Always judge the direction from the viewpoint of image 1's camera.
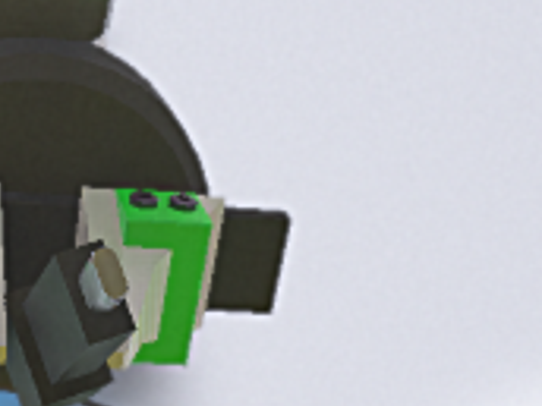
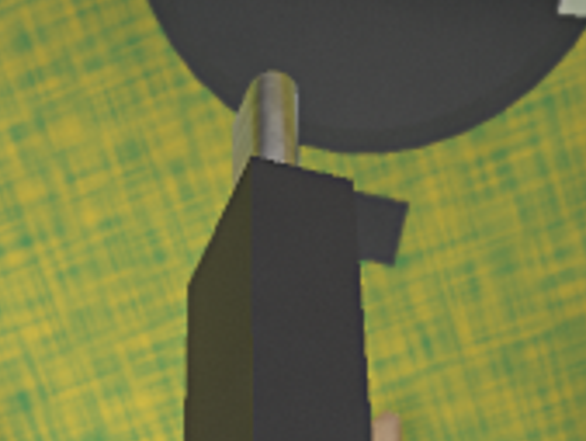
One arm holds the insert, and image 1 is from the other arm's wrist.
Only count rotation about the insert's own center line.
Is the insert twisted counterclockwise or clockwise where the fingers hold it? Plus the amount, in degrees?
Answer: counterclockwise, 21.8 degrees
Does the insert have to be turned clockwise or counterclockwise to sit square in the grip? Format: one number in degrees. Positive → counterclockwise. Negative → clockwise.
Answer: -21.8
